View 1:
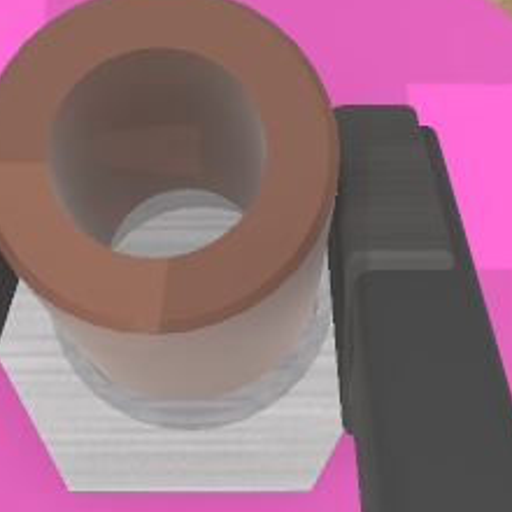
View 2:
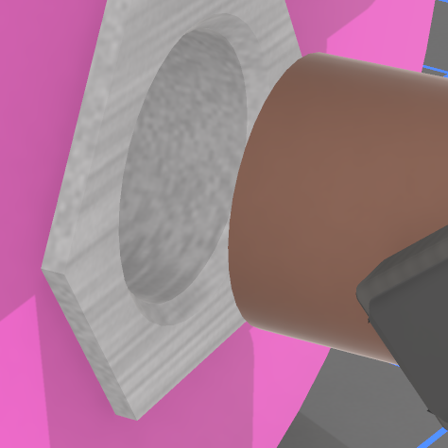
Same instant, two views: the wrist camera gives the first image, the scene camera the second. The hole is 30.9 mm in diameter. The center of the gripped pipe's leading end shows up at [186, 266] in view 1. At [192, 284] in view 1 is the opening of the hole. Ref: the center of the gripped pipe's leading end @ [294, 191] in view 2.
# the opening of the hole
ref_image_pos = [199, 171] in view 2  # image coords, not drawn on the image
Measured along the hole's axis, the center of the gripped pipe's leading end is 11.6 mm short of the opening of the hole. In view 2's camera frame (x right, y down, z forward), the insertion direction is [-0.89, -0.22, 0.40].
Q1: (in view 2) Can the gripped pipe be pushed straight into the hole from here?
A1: Yes. It's lined up and straight, so guide it straight in.
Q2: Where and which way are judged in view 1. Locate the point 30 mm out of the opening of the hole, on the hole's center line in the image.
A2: [176, 228]
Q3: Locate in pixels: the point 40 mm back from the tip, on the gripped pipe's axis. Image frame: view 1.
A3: [162, 171]
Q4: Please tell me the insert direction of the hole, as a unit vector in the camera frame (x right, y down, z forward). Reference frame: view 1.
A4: [0.01, 0.28, 0.96]
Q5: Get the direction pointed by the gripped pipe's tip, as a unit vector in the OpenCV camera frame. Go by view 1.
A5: [0.00, 0.28, 0.96]
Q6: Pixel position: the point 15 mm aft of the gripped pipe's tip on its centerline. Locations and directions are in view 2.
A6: [422, 221]
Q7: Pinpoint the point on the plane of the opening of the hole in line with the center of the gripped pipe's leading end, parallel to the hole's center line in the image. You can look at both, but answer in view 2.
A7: [199, 170]
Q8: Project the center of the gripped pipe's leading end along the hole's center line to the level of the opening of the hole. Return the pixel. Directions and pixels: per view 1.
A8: [192, 285]
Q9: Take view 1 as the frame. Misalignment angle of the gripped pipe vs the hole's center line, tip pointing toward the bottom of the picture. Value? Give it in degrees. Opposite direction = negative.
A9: 0.2
